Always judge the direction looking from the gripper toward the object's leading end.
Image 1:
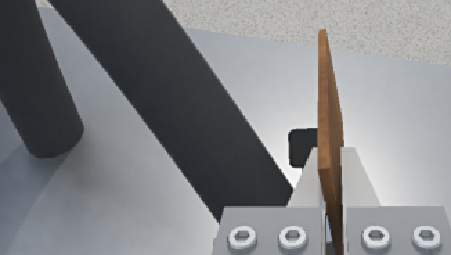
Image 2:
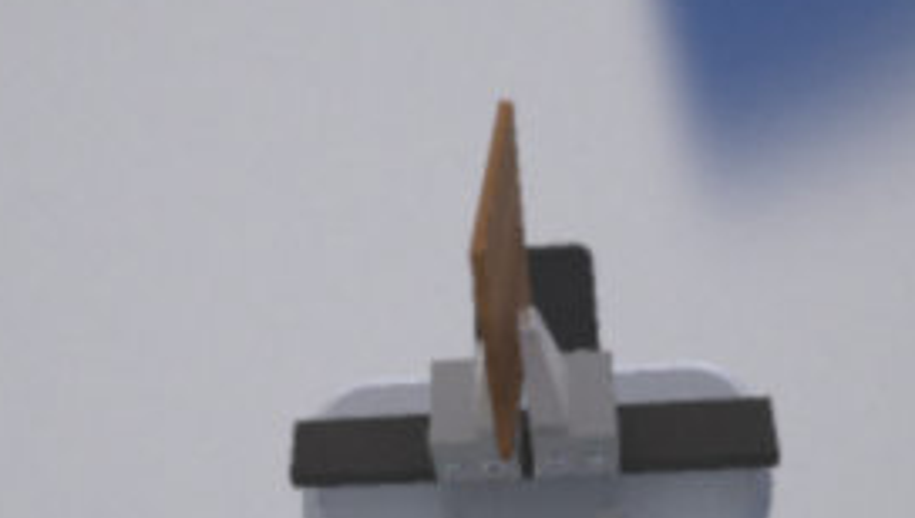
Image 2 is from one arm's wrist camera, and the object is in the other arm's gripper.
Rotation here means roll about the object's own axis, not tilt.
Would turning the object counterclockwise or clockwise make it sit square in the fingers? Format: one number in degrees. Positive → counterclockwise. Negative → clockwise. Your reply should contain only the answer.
-9.1
